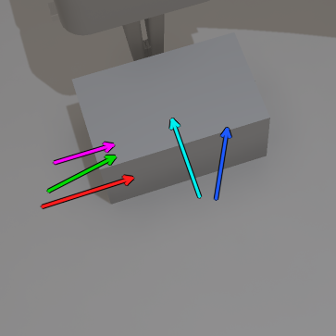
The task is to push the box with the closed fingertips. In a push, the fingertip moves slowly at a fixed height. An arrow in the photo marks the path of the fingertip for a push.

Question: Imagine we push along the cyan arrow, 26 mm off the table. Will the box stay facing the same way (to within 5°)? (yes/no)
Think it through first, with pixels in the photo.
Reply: The push goes from (199, 196) to (172, 120).
In the photo, it goes mostly up.
The center of mass is at (172, 118).
The push's line passes through the center of mass.
Pushing up, through the center of mass, slides it with almost no turn.
Answer: yes
